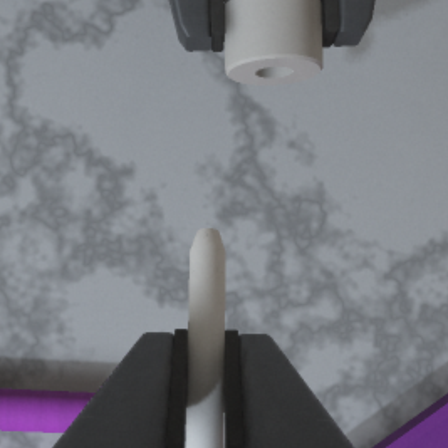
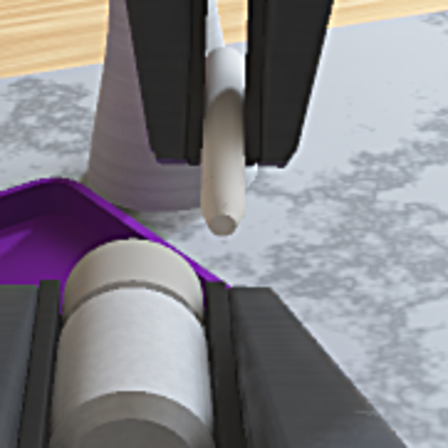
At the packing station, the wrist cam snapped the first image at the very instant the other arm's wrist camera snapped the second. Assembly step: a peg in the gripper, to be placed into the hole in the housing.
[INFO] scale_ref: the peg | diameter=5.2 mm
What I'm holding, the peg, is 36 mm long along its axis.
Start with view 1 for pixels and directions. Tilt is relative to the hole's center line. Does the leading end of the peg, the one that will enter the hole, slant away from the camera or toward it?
away
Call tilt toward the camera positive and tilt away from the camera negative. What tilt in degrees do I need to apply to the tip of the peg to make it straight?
+14°
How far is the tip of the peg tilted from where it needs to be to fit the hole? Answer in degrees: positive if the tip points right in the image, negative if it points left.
+2°
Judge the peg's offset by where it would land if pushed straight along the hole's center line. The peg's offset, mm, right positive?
-10.4 mm
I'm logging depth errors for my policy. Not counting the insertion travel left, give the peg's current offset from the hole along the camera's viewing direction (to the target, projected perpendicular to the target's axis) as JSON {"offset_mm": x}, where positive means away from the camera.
{"offset_mm": 1.1}
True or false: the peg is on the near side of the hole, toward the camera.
False
